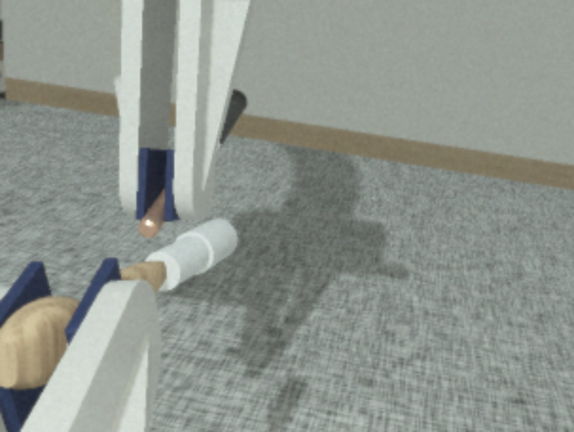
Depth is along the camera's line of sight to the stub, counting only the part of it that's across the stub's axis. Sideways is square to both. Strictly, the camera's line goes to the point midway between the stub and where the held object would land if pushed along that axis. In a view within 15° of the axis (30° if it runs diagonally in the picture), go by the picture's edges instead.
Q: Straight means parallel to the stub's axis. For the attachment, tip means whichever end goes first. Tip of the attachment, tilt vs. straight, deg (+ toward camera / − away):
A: -11°
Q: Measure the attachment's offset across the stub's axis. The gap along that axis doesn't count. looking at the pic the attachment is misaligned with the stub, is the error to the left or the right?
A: to the right
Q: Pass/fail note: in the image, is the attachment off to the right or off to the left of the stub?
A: Off to the right
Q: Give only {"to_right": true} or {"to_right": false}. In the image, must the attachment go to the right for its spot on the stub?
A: {"to_right": false}
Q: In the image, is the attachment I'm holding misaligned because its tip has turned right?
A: Yes
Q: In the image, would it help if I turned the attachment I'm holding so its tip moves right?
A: No
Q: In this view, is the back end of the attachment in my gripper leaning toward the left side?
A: Yes
